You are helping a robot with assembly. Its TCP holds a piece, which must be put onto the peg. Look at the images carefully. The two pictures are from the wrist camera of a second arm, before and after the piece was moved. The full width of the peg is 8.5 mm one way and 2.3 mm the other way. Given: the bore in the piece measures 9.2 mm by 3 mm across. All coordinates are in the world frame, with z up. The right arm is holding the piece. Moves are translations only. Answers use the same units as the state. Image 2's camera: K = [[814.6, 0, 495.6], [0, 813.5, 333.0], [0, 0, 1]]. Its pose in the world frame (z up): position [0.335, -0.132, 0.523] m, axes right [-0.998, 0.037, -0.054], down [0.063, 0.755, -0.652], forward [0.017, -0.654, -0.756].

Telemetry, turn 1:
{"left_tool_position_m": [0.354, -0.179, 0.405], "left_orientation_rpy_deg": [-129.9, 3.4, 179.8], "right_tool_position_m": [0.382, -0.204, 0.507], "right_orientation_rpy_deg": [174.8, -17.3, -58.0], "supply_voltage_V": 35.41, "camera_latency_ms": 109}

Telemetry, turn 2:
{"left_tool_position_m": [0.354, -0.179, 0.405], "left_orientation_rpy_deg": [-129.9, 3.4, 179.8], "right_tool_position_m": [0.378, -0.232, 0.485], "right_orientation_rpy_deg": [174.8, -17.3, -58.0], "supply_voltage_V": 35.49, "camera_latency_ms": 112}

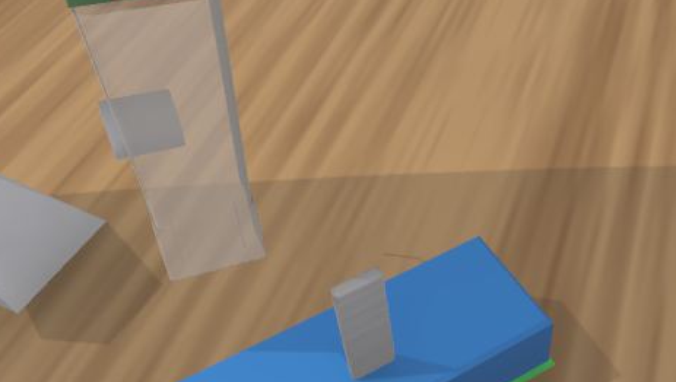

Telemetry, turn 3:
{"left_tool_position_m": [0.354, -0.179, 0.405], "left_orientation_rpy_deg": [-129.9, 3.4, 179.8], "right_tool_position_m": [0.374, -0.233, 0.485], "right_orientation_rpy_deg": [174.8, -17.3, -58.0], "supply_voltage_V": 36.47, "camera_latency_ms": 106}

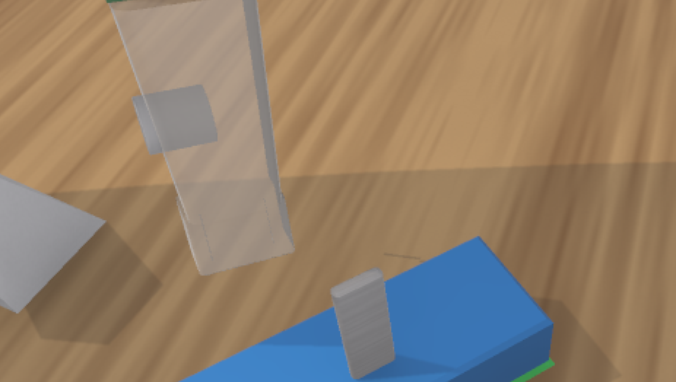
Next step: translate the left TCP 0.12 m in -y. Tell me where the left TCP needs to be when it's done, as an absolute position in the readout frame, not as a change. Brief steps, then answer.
Now at [0.354, -0.179, 0.405]
Move by [0.000, -0.120, 0.000]
x: 0.354 + 0.000 = 0.354
y: -0.179 - 0.120 = -0.299
z: 0.405 + 0.000 = 0.405
=> [0.354, -0.299, 0.405]
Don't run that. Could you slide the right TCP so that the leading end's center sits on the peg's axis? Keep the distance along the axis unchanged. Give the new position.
[0.358, -0.230, 0.483]
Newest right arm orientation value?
[174.8, -17.3, -58.0]
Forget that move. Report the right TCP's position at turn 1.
[0.382, -0.204, 0.507]
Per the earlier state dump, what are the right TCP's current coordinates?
[0.374, -0.233, 0.485]
